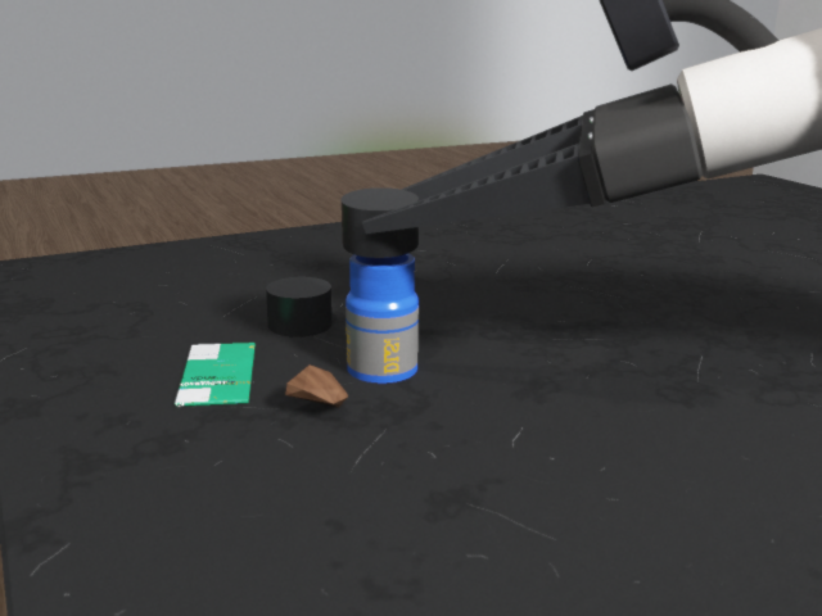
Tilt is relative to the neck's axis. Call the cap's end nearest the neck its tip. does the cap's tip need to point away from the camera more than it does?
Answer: no
